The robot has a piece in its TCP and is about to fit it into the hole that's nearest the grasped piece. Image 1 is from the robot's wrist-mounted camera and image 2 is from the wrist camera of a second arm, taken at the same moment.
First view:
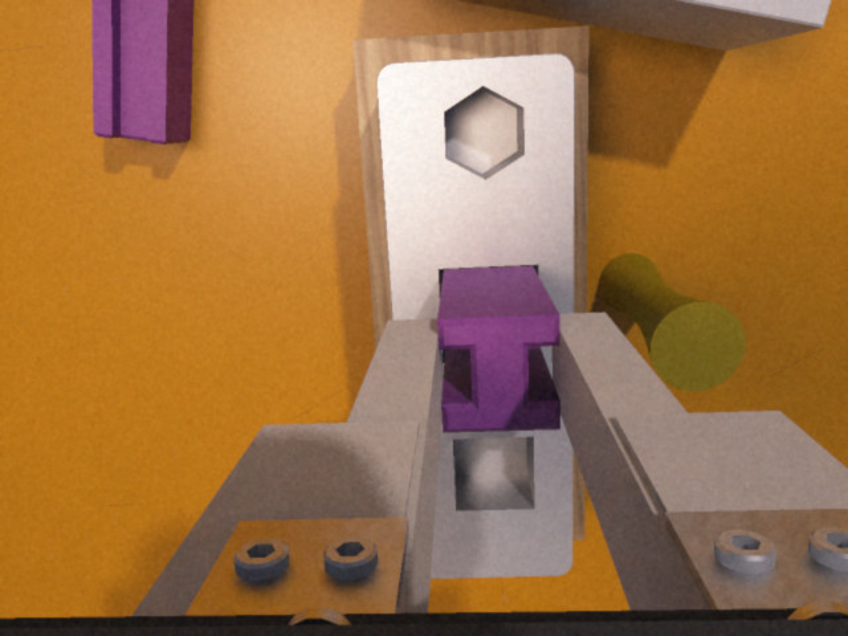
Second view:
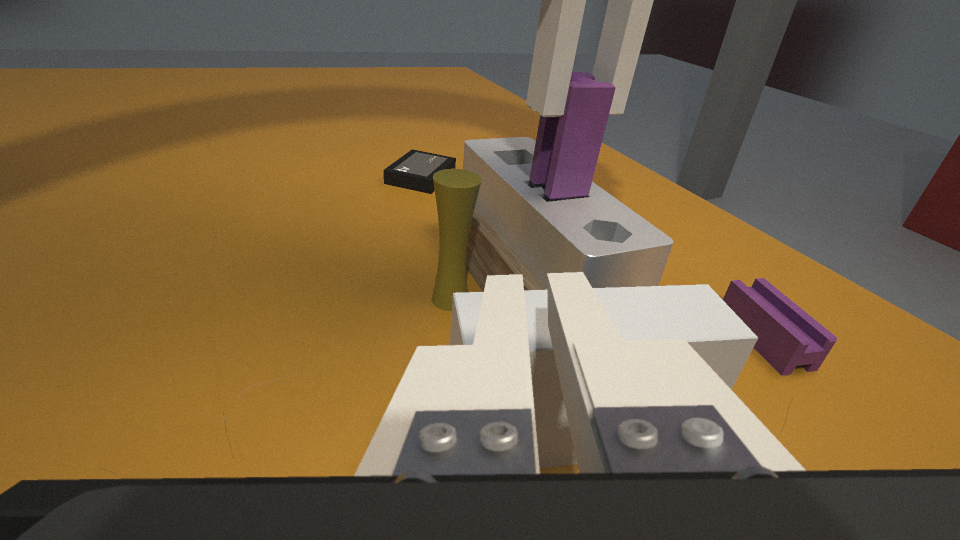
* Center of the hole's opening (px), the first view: (489, 314)
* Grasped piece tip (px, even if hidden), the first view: (489, 309)
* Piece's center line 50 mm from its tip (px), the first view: (498, 364)
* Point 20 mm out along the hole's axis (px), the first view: (493, 335)
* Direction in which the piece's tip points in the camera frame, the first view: [0.05, -0.24, 0.97]
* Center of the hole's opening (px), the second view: (556, 188)
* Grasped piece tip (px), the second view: (558, 189)
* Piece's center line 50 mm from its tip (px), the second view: (577, 96)
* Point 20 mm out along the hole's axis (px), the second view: (562, 153)
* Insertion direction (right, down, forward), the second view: [-0.09, 0.83, 0.55]
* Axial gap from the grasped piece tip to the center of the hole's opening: 1 mm
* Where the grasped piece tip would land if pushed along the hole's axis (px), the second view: (557, 190)
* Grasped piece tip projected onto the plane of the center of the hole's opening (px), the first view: (489, 309)
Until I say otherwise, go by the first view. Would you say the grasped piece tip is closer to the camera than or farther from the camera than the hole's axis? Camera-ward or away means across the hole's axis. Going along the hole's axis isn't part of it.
Closer
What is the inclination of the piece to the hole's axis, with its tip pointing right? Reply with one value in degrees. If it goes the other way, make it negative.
0
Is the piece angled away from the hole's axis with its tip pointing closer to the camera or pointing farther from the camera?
Farther
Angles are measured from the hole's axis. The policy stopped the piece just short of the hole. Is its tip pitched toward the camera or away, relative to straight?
Its tip is pitched away from the camera.
